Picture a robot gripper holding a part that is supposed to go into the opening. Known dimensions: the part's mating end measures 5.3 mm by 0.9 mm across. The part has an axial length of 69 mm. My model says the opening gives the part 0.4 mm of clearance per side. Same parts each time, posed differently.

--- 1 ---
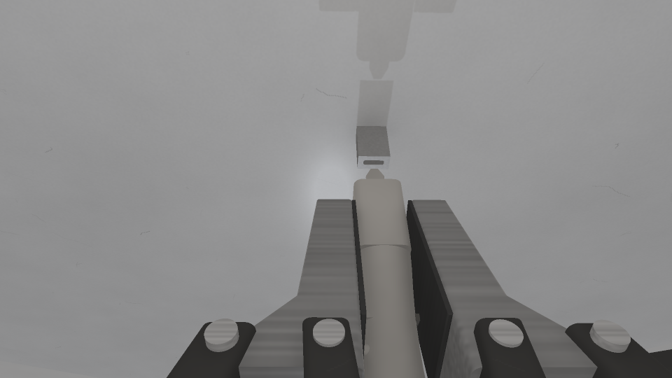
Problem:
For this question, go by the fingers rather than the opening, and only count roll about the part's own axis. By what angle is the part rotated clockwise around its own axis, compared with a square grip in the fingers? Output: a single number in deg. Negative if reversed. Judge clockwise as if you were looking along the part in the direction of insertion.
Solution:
0

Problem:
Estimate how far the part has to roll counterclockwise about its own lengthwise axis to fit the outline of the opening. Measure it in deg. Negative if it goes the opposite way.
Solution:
0
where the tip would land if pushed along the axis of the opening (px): [373, 162]

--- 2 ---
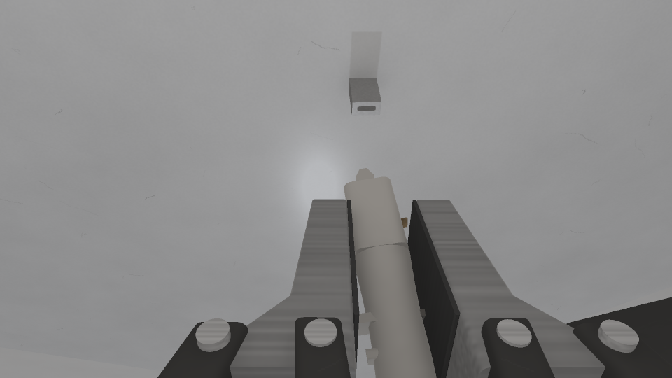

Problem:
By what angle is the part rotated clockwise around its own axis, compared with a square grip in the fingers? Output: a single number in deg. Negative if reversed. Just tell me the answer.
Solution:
-7

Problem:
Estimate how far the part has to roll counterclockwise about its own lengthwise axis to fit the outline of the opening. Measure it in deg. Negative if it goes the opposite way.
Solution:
-7
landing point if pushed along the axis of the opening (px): [356, 118]

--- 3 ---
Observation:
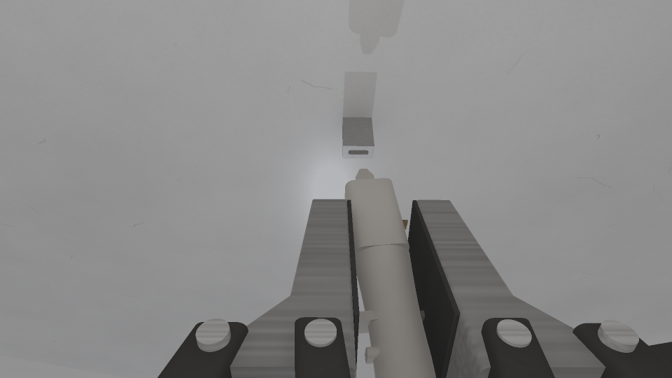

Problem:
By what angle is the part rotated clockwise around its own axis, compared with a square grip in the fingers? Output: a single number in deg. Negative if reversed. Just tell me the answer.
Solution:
0

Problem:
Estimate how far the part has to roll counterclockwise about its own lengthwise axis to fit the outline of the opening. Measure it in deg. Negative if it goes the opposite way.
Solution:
0
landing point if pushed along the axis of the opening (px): [362, 152]

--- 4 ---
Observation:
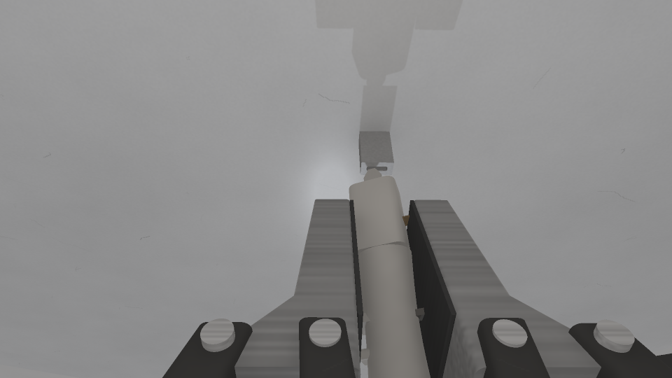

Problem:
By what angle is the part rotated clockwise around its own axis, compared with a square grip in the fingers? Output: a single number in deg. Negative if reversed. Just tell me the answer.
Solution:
-20

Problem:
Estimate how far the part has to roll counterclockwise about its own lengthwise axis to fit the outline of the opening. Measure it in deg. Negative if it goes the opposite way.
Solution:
-20
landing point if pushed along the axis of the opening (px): [371, 168]

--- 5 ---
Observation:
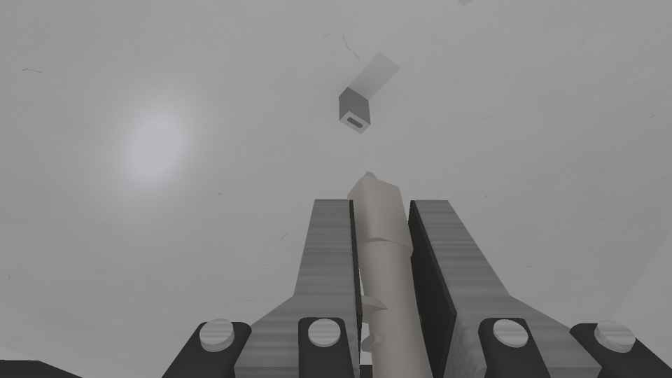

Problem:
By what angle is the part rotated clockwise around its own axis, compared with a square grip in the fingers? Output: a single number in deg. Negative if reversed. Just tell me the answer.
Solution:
27

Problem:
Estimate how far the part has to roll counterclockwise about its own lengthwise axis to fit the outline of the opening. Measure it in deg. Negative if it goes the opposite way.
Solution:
-9
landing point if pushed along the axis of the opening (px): [366, 125]

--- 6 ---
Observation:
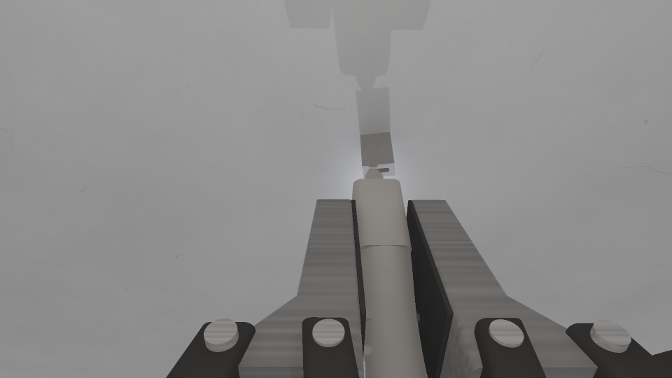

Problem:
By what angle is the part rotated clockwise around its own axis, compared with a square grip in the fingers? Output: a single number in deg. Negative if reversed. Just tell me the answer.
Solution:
0

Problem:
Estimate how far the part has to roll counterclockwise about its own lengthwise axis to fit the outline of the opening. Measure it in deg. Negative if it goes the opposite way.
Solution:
9
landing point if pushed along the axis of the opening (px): [372, 167]

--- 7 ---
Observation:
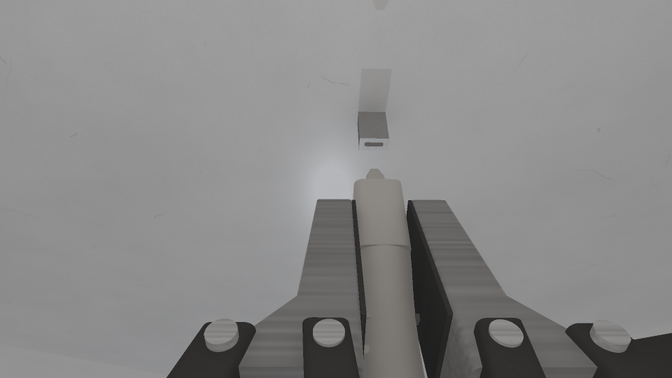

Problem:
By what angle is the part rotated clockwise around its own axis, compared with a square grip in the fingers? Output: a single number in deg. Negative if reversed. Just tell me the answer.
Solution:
0

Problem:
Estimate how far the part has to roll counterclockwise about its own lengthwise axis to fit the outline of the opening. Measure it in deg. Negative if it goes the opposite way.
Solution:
0
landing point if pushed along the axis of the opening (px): [371, 136]

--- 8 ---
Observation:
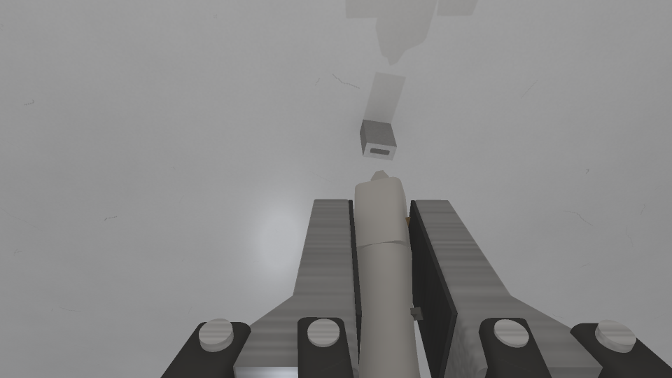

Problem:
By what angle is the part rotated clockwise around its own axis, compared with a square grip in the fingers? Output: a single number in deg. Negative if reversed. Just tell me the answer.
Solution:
-19

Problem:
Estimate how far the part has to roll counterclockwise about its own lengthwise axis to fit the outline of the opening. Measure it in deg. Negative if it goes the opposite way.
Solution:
-29
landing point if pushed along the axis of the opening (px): [376, 157]
